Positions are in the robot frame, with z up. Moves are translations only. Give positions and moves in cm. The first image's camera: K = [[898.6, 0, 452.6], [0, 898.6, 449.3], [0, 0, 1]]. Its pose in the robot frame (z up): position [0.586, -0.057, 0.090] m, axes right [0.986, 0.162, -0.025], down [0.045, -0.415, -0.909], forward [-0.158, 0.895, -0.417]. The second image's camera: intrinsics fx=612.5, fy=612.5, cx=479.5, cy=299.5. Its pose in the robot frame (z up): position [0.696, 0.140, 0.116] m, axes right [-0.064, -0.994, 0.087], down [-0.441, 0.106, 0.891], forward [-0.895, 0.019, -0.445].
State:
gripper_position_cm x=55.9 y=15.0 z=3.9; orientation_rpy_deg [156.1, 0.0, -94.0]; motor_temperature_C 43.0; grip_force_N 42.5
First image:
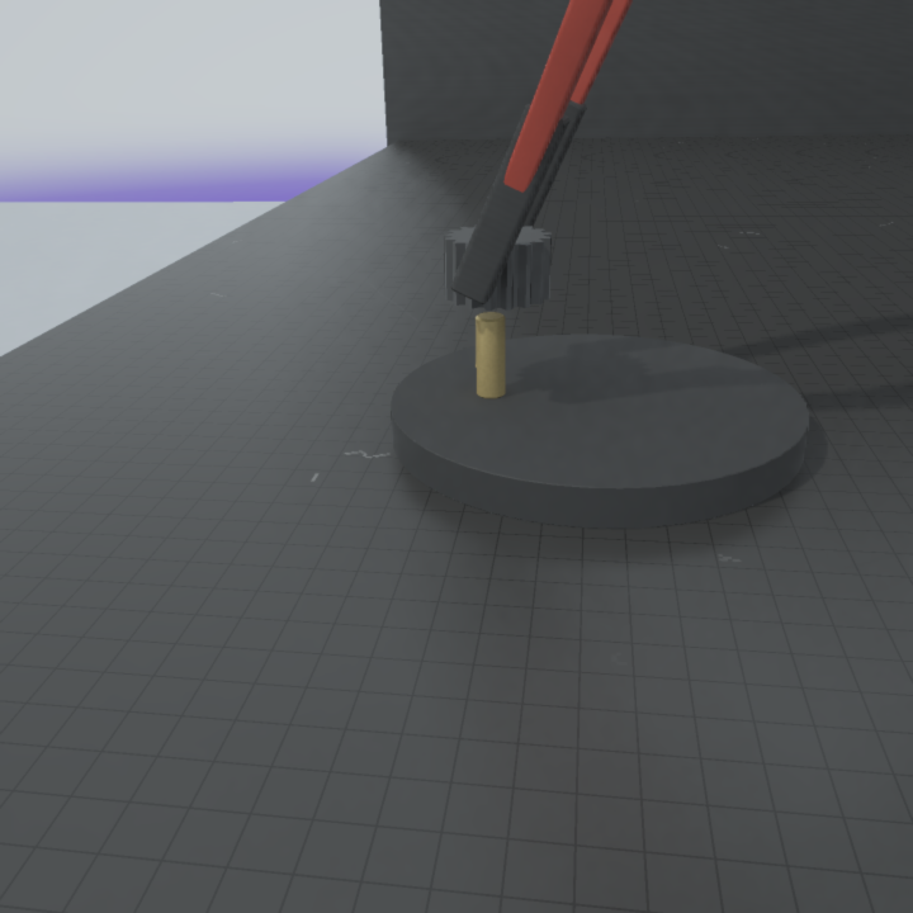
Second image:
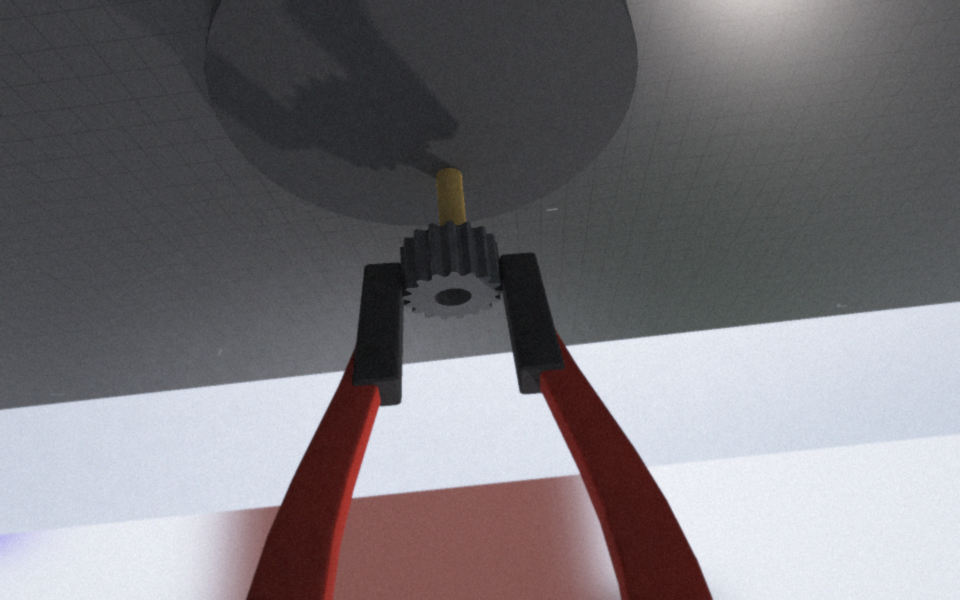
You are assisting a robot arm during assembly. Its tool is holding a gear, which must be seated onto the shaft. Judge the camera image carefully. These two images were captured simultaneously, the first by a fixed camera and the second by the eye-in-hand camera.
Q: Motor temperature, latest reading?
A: 43.0 C

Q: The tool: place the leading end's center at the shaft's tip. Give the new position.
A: x=55.8 y=14.9 z=3.4

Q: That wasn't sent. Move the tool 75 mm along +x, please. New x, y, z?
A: x=63.4 y=15.0 z=3.9
